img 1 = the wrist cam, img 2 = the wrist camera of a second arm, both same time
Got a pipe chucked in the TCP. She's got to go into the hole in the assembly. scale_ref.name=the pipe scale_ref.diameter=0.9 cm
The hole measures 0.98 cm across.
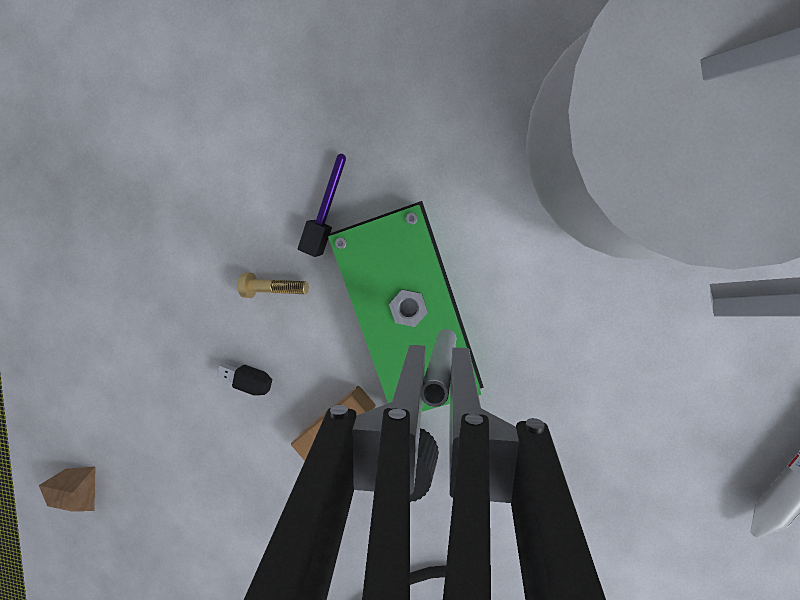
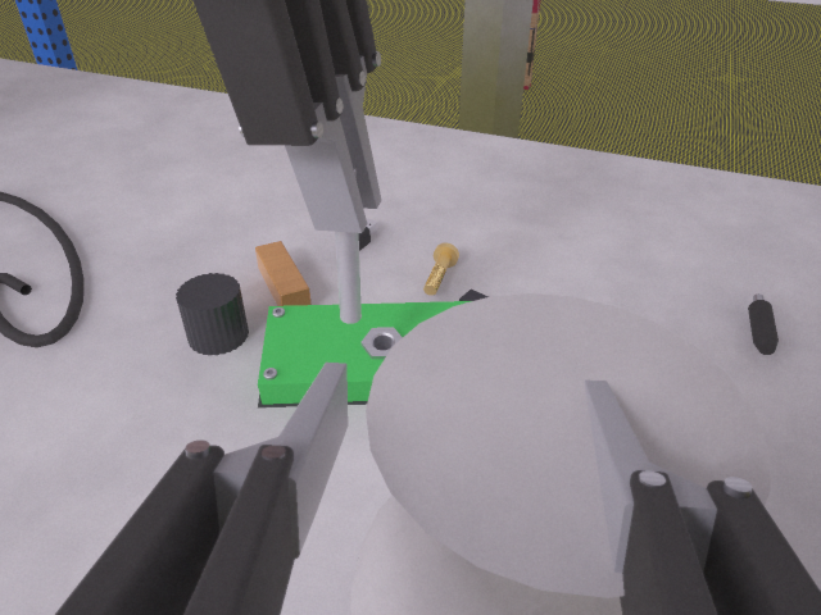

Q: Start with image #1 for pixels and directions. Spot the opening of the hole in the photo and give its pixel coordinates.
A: (408, 308)

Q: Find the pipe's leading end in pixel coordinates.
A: (446, 338)

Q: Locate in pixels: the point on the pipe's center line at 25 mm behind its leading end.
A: (443, 353)

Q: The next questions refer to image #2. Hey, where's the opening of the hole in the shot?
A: (383, 341)

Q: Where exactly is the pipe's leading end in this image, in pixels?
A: (350, 316)

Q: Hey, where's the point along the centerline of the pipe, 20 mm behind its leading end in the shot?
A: (349, 280)

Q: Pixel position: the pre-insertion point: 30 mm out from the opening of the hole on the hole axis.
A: (381, 296)

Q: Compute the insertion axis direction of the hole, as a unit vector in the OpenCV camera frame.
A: [-0.01, 0.70, 0.71]

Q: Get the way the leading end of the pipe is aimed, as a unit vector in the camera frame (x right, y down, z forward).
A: [-0.02, 0.74, 0.67]

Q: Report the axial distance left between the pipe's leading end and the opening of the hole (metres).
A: 0.0353

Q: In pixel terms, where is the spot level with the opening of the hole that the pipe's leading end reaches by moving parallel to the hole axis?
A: (355, 369)

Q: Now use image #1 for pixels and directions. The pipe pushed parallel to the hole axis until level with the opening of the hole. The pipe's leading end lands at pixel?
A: (446, 322)

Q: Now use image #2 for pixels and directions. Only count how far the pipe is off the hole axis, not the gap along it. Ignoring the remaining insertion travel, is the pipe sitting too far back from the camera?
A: No.

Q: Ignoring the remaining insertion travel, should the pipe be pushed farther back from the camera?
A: Yes.

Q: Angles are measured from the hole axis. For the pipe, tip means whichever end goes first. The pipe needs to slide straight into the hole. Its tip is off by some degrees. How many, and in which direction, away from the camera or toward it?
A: 3.0 degrees, toward the camera.

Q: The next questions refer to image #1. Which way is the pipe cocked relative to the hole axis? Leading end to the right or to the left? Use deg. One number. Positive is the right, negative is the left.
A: +3.2

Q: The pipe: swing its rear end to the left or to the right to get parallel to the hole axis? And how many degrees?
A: 3.2° right
